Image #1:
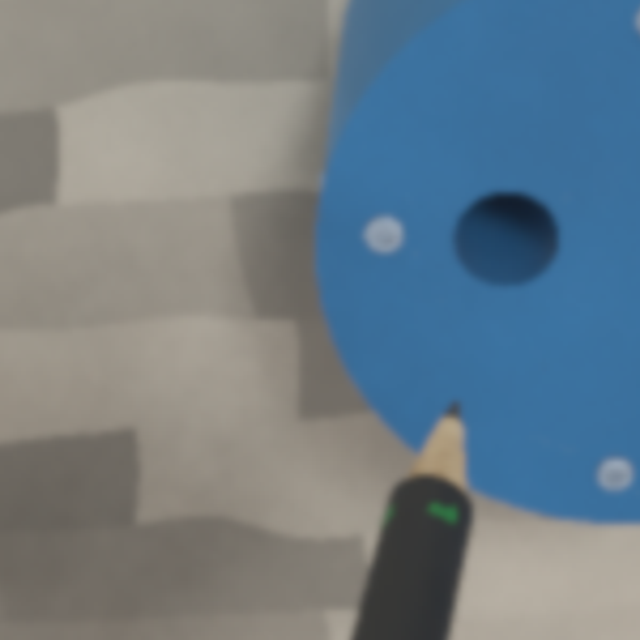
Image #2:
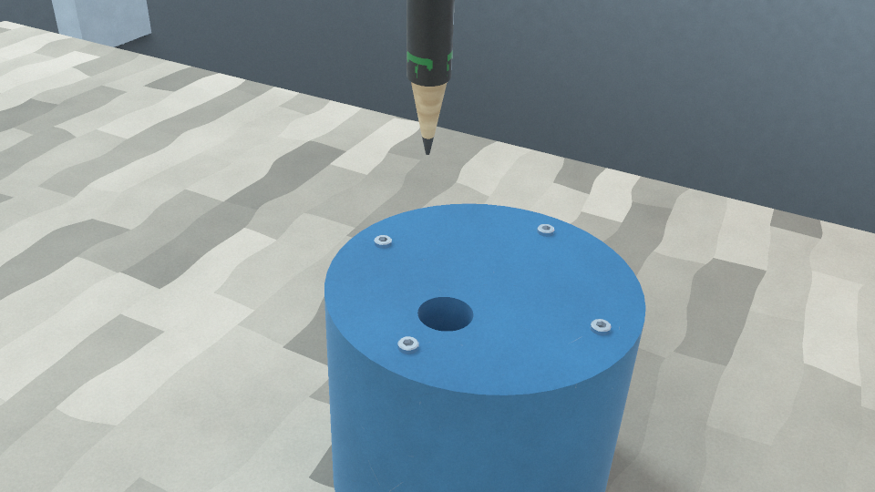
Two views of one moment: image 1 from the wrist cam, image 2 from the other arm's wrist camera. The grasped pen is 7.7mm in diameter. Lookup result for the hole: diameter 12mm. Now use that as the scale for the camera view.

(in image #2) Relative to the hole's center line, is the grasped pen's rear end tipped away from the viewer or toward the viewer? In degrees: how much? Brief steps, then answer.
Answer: If it were straight, the grasped pen would be seen about 63° from end-on
It's seen about 55° from end-on
Its rear end leans 63 - 55 = 8° toward the viewer, so its leading end points away from the viewer
Final answer: Toward, 8°

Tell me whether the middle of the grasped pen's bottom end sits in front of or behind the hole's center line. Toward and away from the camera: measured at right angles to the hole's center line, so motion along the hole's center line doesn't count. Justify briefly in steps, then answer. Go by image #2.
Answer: Image #2: leading end at (427, 153), hole at (445, 313)
Image #1: leading end at (455, 403), hole at (506, 239)
Let g be the gap along the axis, d the offset away from image #2's camera, and s the offset to the right in image #2
s ≈ -5.0 mm
In image #2 it looks 29.0 mm out along the axis: 0.79 g + 0.61 d + 0.01 s = 29.0
In image #1 it looks -5.9 mm across the axis (right is positive): 0.91 d + 0.41 s = -5.9
Solving: g = 40.0 mm, d = -4.2 mm
Final answer: In front
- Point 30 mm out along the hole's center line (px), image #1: (516, 372)
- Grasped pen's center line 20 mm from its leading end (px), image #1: (424, 536)
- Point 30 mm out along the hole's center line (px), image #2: (452, 191)
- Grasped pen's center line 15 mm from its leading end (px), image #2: (428, 81)
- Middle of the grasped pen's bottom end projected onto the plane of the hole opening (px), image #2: (421, 324)
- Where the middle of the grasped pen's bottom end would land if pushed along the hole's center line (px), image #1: (452, 220)
